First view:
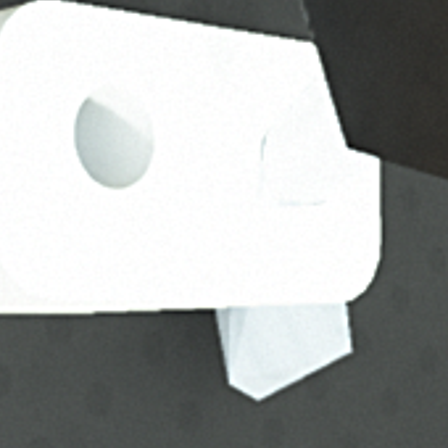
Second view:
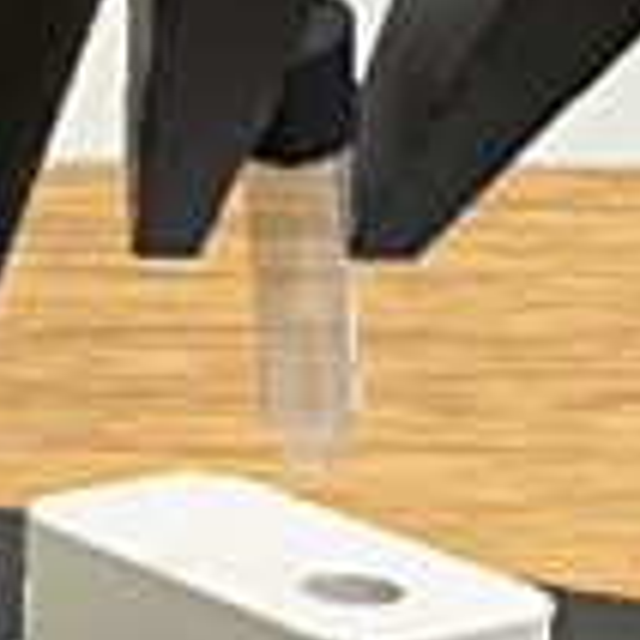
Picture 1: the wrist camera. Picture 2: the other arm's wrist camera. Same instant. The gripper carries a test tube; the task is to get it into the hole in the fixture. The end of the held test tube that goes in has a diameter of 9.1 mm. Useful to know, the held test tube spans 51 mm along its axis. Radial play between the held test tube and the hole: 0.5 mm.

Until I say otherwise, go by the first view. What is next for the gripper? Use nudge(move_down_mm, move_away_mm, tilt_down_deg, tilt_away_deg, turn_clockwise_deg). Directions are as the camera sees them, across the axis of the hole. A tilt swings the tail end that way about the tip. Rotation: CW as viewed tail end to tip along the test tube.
nudge(-7.7, -11.4, 24, 13, 0)
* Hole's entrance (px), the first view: (114, 137)
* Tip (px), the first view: (266, 200)
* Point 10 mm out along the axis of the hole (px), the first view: (185, 127)
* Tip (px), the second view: (312, 468)
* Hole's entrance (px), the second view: (351, 589)
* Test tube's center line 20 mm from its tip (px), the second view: (303, 305)
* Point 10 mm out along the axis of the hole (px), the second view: (359, 484)
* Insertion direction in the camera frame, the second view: [-0.01, 0.96, 0.26]
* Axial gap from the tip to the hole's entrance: 7.5 mm
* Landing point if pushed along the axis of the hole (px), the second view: (306, 544)
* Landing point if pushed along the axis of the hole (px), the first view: (213, 205)
